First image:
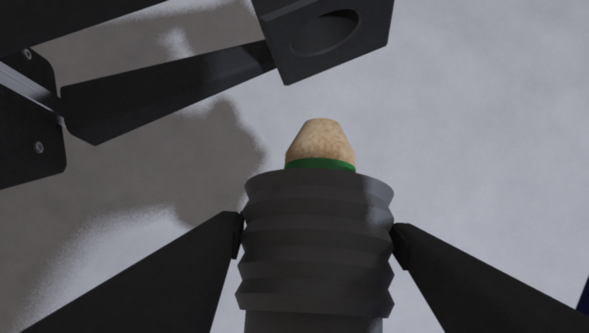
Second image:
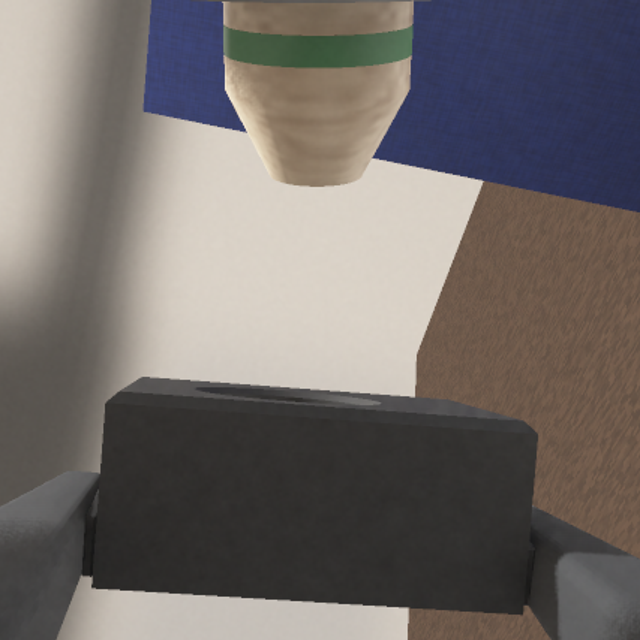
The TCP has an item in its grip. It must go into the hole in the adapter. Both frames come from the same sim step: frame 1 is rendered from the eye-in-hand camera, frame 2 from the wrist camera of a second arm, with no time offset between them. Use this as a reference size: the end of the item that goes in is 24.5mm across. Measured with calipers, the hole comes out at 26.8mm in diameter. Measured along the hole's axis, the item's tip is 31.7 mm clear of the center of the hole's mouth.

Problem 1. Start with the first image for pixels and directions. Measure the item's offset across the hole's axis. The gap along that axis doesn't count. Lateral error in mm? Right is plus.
-14.3 mm

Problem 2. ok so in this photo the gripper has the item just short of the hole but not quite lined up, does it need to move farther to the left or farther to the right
farther to the right

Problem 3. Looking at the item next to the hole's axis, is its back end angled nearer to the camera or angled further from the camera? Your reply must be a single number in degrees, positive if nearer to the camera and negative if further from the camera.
+9

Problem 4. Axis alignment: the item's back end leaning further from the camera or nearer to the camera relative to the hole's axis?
nearer

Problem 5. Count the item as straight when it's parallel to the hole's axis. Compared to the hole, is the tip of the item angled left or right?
Right.
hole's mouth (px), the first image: (326, 34)
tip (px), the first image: (321, 125)
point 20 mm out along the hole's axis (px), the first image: (346, 81)
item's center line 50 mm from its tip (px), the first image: (315, 268)
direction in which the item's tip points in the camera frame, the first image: [0.06, -0.95, 0.30]
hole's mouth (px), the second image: (287, 395)
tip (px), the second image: (315, 174)
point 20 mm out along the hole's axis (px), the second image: (297, 265)
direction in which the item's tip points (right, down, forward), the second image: [0.00, 0.91, 0.42]
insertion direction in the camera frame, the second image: [-0.08, 1.00, 0.02]
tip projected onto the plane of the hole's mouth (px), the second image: (298, 402)
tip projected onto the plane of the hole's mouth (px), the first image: (290, 49)

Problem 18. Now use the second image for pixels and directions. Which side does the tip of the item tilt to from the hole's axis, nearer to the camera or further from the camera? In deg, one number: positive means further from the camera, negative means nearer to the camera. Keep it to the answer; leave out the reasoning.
+24

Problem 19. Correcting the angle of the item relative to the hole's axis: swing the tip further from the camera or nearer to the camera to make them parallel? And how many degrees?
nearer, 24 deg

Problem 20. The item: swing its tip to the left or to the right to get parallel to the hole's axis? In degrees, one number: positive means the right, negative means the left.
-4

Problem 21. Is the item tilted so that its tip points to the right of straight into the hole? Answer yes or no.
yes
